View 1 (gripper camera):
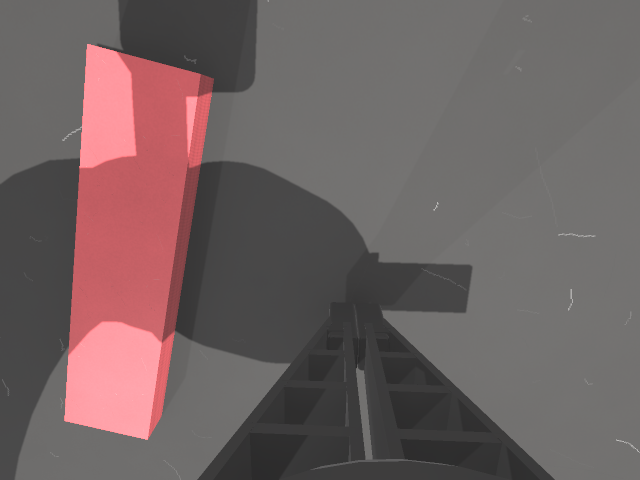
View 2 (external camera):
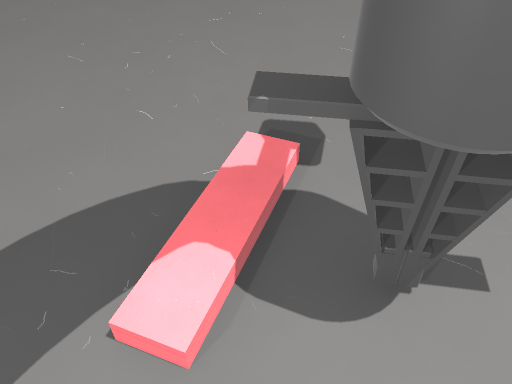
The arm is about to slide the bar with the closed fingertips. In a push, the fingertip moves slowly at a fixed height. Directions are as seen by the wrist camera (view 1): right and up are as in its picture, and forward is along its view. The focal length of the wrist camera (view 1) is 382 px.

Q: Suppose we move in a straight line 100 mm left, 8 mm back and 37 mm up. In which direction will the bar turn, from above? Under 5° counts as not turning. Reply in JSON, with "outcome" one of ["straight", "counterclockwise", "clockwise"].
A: {"outcome": "counterclockwise"}

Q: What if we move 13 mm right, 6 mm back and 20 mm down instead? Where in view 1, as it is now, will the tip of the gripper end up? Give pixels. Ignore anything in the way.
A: [391, 373]
